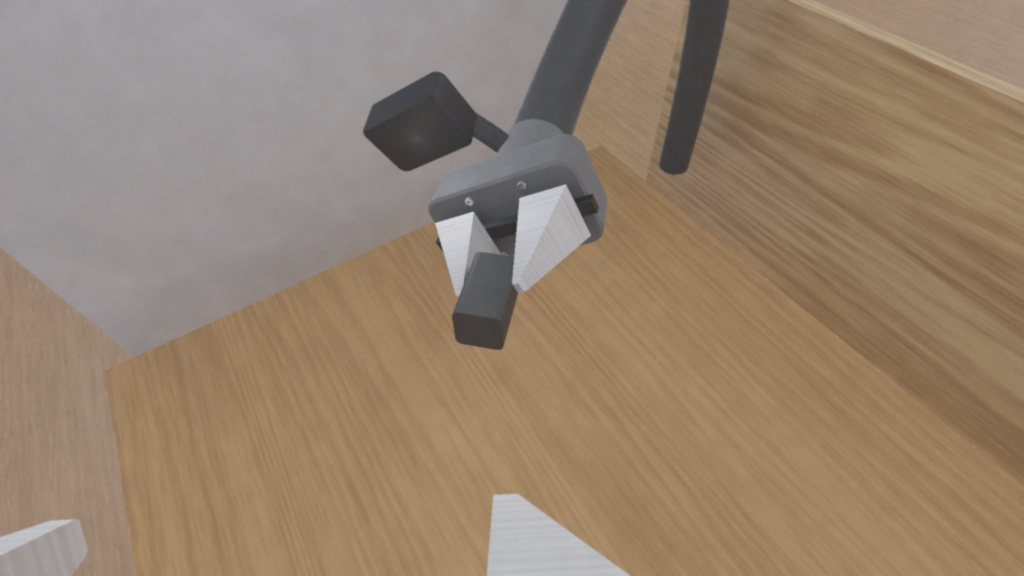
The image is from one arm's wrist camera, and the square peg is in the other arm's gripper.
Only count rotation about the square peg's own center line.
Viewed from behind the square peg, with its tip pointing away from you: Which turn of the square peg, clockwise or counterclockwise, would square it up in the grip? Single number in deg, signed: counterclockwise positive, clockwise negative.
-27
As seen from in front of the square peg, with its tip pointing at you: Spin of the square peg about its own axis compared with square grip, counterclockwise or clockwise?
Clockwise
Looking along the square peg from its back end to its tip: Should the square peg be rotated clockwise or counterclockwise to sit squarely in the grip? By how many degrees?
27 degrees clockwise
